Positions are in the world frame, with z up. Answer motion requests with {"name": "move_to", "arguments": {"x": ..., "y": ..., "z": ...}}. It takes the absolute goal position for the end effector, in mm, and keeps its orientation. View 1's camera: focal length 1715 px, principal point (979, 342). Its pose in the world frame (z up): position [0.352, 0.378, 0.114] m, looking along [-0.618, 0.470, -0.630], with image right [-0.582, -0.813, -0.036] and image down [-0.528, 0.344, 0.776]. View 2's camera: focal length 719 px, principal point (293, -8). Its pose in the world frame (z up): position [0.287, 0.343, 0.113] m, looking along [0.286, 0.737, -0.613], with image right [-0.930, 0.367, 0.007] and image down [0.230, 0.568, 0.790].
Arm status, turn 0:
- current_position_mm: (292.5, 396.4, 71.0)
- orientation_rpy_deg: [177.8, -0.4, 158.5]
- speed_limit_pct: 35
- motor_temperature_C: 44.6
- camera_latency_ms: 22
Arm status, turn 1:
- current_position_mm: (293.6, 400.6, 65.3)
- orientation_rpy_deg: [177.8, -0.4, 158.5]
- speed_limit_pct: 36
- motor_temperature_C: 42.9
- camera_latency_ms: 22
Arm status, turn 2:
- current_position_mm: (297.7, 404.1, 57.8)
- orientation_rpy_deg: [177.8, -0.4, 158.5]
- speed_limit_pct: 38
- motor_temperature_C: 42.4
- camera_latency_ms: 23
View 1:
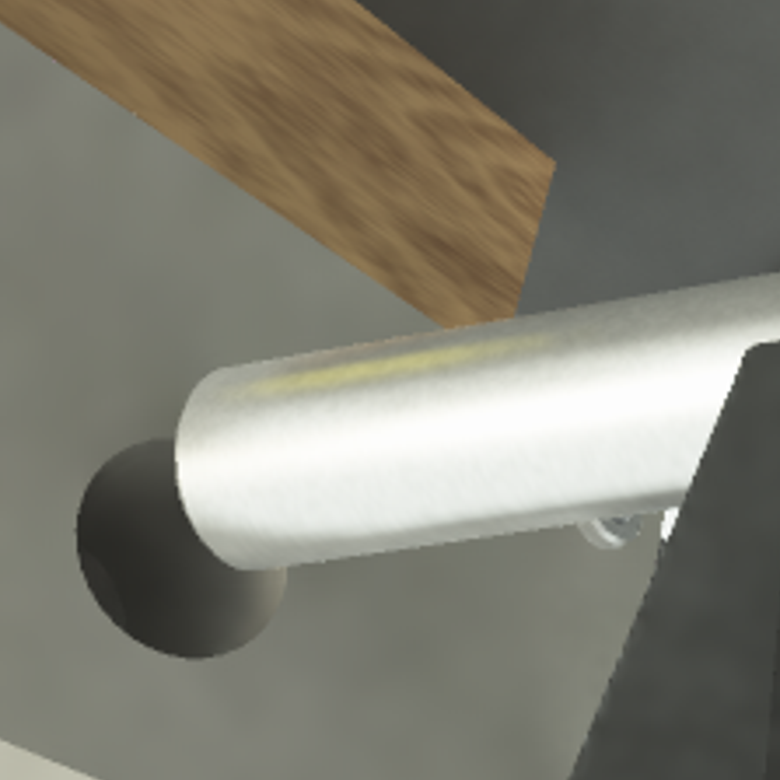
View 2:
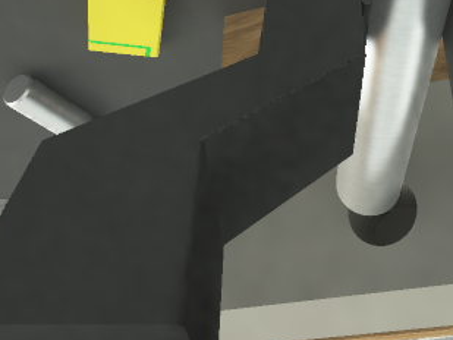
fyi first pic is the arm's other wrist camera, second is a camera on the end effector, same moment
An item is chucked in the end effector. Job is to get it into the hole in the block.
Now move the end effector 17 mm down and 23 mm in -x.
{"name": "move_to", "arguments": {"x": 274.7, "y": 404.1, "z": 40.8}}
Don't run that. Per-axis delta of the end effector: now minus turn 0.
(5.2, 7.7, -13.2)
